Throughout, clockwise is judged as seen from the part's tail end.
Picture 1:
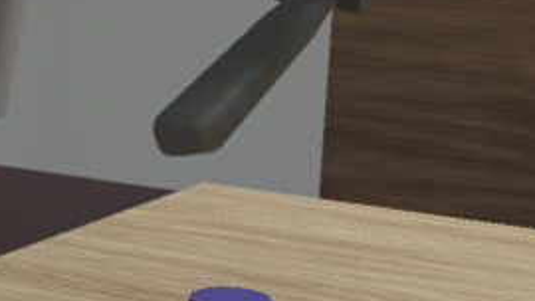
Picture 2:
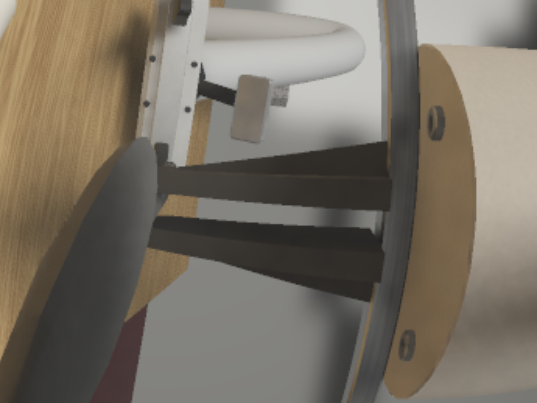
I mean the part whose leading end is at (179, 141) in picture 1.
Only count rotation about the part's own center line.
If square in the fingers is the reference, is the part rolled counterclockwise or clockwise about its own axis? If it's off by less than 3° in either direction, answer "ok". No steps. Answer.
Clockwise
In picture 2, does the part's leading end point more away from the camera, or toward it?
Away
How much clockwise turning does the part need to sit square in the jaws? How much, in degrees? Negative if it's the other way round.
-13
